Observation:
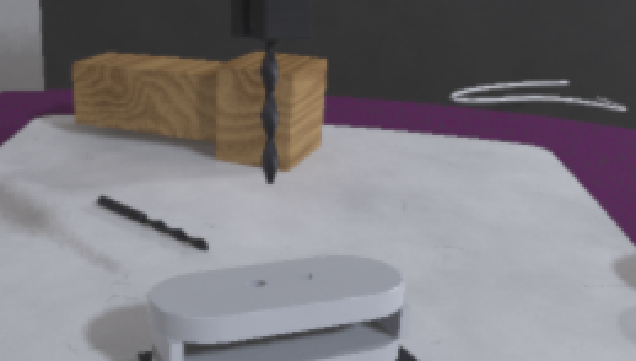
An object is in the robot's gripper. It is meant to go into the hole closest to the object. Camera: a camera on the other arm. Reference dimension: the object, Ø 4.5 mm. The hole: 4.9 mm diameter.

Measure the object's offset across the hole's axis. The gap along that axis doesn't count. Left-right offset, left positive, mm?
-3.5 mm
